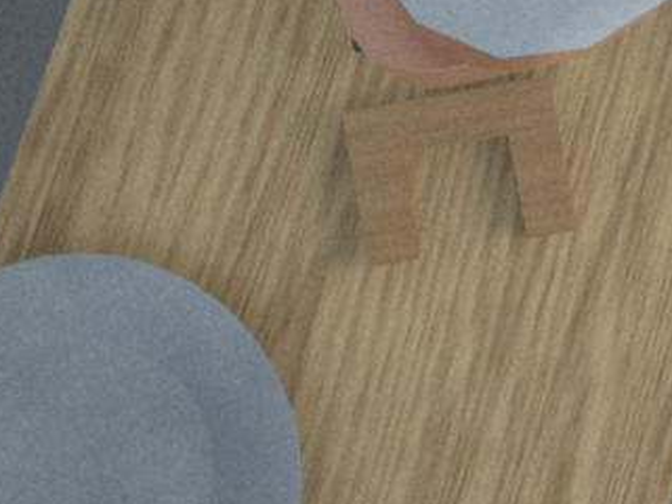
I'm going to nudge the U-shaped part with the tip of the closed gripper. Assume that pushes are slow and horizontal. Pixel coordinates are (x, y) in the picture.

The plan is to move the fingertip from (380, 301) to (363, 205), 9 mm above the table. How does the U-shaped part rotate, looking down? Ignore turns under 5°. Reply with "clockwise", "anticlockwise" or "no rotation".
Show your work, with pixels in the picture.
In the picture, it goes mostly up.
The center of mass is at (456, 157).
The push's line passes left of the center of mass.
Pushing up, left of the center of mass, turns it clockwise.
Answer: clockwise
